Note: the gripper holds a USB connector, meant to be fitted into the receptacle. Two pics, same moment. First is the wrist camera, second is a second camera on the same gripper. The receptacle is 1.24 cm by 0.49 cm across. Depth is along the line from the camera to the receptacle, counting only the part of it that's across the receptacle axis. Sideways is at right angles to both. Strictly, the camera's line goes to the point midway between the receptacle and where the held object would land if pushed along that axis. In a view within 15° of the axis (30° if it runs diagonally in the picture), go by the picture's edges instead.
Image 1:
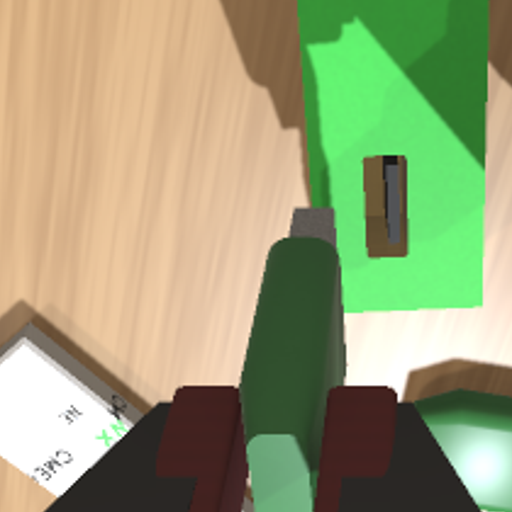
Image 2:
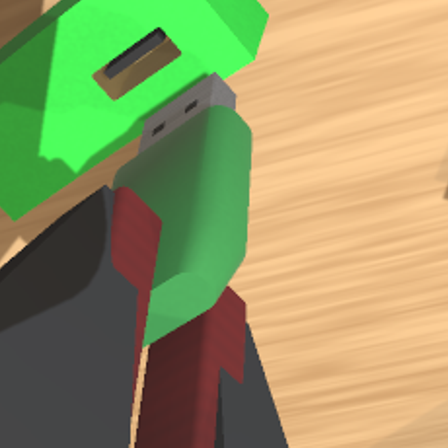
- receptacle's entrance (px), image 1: x=386, y=207
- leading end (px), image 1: x=317, y=254
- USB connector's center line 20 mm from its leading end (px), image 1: x=302, y=355
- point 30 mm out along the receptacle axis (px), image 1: x=402, y=339
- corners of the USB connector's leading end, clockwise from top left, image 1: x=293, y=206, x=334, y=206, x=340, y=299, x=302, y=299
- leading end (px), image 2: x=190, y=107
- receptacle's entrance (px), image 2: x=135, y=64
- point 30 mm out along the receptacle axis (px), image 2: x=71, y=185
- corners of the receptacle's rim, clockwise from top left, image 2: x=90, y=75, x=159, y=25, x=183, y=53, x=113, y=102
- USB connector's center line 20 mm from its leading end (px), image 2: x=176, y=194
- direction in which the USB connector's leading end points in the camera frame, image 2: [0.00, -0.66, 0.76]
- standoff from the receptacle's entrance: 3.6 mm
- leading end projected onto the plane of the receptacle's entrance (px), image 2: x=195, y=95
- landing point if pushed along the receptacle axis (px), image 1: x=317, y=240

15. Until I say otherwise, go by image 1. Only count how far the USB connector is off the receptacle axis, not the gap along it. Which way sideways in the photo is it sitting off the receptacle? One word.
left

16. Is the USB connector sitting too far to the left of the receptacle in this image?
Yes

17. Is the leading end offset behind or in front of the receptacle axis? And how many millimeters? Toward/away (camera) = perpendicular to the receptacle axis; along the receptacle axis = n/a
3.6 mm behind

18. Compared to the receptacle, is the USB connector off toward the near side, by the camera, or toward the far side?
Toward the far side, 3.6 mm.

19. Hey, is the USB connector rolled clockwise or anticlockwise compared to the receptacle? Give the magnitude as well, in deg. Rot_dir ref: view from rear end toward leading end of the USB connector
0°

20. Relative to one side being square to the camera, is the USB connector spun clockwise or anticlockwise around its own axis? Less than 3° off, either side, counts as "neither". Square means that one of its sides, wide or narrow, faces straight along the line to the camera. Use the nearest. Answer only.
anticlockwise

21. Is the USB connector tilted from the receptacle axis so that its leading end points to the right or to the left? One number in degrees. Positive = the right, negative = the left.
5

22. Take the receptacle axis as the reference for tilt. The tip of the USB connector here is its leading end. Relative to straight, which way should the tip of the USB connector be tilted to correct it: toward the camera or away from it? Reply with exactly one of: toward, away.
away

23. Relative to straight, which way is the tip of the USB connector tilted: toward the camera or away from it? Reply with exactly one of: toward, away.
toward
